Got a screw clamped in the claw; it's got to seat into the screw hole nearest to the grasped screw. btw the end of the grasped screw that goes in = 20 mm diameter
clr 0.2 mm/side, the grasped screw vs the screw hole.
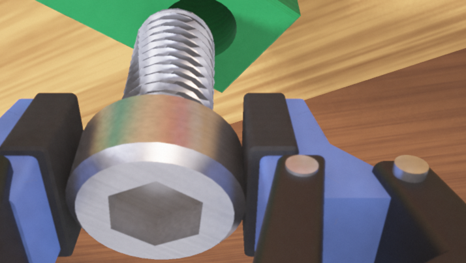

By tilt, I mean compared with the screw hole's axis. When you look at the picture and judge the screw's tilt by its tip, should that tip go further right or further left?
The tip should go further left.

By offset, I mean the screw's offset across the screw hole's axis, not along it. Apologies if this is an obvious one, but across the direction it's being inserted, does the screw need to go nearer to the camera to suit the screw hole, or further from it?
further

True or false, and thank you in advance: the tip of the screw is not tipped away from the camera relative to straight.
False

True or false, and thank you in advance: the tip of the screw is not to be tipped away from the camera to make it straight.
True

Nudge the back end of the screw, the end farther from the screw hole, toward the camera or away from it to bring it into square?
Away from it

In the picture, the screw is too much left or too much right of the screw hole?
Too much left
